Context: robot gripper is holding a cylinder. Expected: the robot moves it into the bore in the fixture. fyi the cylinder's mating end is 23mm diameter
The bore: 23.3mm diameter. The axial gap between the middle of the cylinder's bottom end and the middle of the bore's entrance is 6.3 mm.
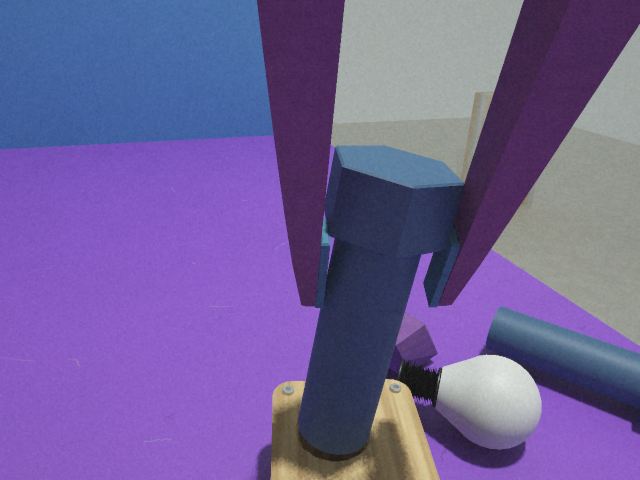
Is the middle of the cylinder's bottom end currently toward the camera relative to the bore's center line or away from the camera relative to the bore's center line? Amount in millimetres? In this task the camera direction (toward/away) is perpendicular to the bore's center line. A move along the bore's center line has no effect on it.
toward, 4 mm
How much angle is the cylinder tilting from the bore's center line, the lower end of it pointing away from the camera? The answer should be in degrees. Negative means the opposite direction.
-1
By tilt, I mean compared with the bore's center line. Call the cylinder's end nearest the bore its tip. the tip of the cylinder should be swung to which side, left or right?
right
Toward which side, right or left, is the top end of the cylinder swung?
right
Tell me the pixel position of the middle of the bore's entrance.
[333, 429]
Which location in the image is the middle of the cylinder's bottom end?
[333, 425]
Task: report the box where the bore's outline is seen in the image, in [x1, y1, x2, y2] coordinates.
[298, 404, 368, 458]
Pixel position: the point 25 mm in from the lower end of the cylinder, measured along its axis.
[349, 362]
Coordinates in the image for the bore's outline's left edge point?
[298, 426]
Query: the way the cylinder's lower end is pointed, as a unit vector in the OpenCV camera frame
[-0.17, 0.89, 0.42]
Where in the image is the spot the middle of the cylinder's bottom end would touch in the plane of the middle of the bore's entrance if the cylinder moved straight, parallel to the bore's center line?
[332, 439]
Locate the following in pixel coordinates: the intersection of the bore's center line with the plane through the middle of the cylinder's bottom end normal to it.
[334, 415]
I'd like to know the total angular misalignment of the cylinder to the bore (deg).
8°
